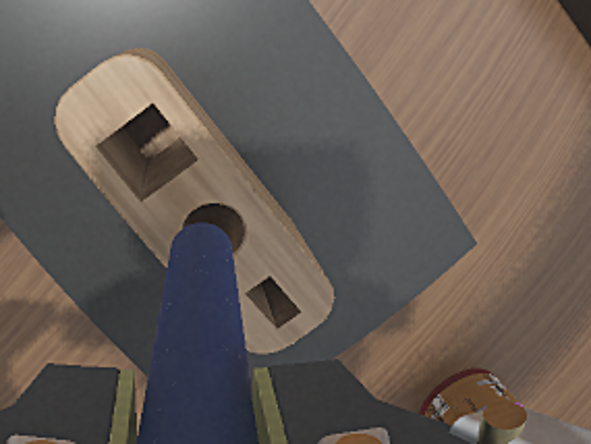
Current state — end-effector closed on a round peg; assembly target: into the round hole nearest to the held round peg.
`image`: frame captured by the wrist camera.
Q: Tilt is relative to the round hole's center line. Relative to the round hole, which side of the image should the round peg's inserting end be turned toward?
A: Left
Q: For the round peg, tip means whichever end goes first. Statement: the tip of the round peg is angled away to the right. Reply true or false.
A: true
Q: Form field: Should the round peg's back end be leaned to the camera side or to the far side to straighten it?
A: The back end should be leaned 3° to the far side.
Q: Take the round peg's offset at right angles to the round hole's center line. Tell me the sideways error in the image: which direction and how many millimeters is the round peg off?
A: Left, 3.2 mm
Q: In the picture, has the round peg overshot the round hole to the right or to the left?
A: It has overshot to the left.
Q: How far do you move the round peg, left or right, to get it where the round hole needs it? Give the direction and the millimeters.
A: 3.2 mm right
